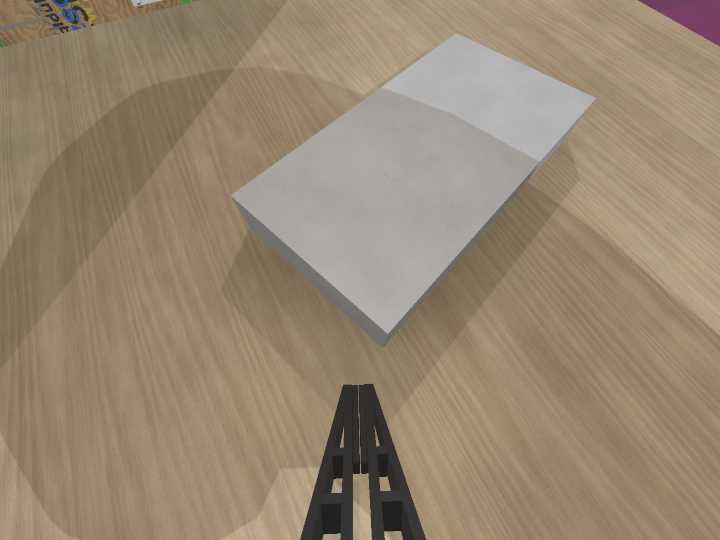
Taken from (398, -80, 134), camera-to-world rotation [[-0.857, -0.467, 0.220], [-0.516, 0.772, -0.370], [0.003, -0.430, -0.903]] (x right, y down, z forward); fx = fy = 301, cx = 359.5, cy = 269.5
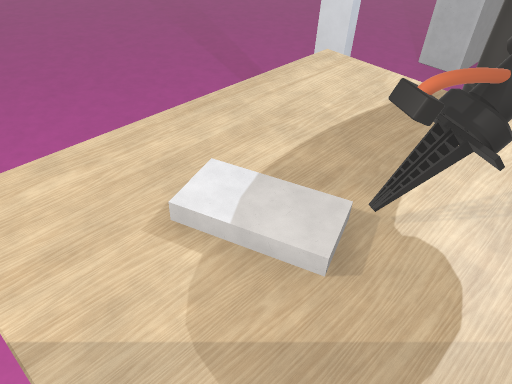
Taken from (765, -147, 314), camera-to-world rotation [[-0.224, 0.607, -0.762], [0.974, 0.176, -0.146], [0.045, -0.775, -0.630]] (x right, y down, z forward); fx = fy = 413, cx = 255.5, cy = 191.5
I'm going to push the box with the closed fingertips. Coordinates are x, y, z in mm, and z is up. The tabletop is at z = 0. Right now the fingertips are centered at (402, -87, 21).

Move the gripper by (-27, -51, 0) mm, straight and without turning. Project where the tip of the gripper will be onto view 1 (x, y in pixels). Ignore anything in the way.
(485, 308)

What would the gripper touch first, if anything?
Nothing

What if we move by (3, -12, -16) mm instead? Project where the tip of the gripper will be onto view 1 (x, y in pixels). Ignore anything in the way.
(366, 360)

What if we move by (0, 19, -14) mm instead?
(331, 439)

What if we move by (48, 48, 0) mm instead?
(155, 442)

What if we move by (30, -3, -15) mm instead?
(301, 345)

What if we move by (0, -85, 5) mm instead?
(458, 211)

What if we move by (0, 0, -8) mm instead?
(357, 390)

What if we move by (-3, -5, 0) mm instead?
(372, 379)
